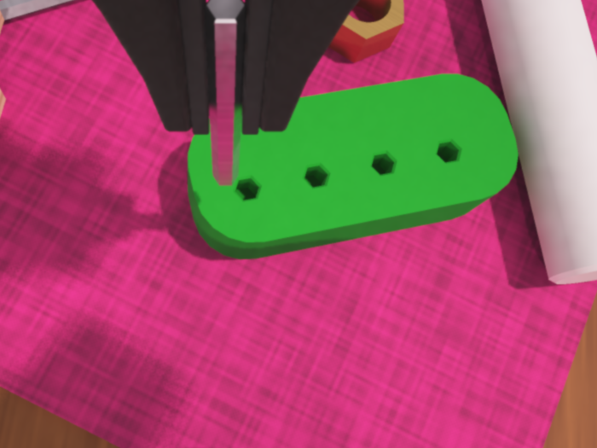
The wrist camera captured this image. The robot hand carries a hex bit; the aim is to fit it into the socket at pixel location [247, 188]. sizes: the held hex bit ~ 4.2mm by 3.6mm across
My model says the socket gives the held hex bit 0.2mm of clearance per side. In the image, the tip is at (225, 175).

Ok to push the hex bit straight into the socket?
No. Swing the hex bit's rear end 5° to the right, pivoting on its tip. Turn it 13° anticlockwise, as seen from its rear end. Shift the hex bit 4.1 mm to the right and 3.5 mm further from the camera. Then push it straight in.
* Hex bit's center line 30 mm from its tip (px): (225, 59)
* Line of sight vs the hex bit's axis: 25°
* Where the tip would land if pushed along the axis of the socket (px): (220, 200)
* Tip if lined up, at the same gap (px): (255, 163)
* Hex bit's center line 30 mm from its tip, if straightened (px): (246, 66)
